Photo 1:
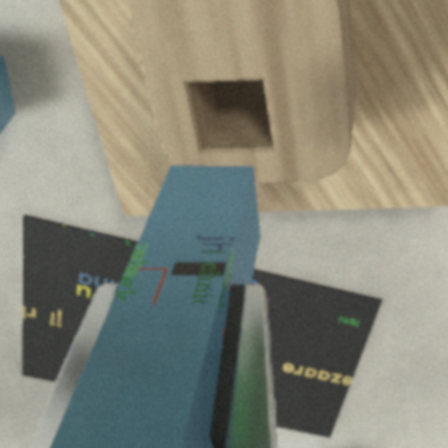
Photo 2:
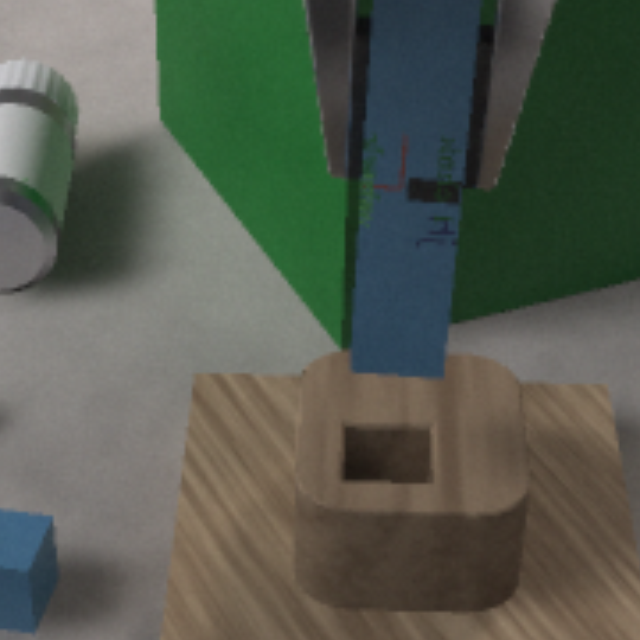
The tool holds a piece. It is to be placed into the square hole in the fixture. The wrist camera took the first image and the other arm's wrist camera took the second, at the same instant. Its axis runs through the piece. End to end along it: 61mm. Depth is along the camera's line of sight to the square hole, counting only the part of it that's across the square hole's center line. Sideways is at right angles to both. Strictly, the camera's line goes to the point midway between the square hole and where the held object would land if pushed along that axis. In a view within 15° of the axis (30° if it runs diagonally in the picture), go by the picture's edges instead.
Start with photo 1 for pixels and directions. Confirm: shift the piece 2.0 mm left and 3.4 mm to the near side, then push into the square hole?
Not yet. Tilt the piece's tail end 3° to the far side, pivoting on its tip. Twist it 3° counterclockwise, as seen from its tail end. Then make that move, and push it straight in.
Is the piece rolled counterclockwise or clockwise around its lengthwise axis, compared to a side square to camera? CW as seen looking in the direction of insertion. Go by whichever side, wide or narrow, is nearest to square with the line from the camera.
counterclockwise
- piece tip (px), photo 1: x=217, y=201
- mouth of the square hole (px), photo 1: x=231, y=117
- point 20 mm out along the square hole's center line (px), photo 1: x=211, y=177
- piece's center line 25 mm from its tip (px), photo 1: x=187, y=296
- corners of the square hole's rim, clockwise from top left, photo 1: x=187, y=83, x=262, y=80, x=273, y=148, x=201, y=151
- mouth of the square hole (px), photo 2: x=388, y=452
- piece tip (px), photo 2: x=398, y=350
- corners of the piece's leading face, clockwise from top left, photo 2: x=354, y=323, x=444, y=330, x=443, y=379, x=349, y=372
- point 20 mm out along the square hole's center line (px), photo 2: x=394, y=339
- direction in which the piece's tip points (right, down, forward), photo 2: [-0.06, 0.81, 0.58]
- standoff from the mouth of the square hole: 20.8 mm
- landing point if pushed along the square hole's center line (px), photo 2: x=391, y=469
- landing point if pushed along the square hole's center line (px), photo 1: x=237, y=137
